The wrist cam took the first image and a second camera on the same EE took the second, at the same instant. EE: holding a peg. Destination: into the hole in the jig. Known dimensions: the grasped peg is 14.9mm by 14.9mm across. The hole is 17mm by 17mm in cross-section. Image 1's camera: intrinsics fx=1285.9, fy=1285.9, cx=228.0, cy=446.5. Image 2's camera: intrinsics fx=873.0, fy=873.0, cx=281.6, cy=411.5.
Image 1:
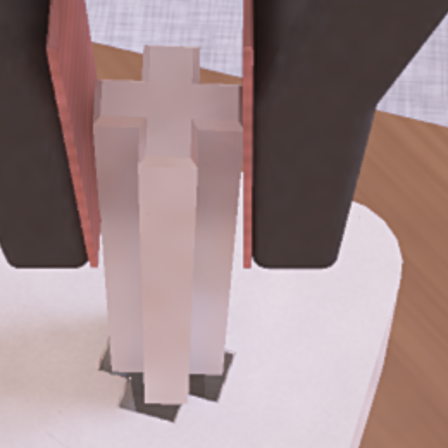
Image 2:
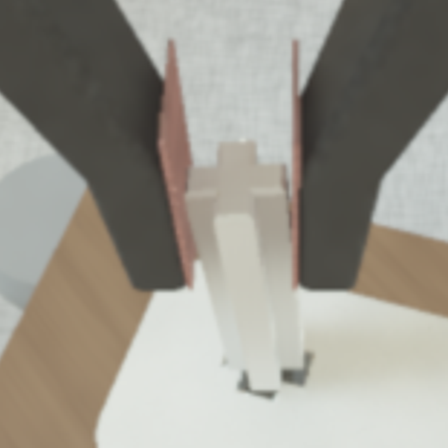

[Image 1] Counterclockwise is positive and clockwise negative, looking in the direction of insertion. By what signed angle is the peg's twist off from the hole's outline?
+17°

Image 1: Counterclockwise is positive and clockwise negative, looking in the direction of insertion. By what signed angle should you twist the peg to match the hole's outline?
-17°

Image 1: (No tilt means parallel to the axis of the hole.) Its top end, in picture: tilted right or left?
right

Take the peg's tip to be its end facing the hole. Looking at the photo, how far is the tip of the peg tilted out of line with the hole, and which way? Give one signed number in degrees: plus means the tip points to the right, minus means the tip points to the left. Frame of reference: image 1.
-3°
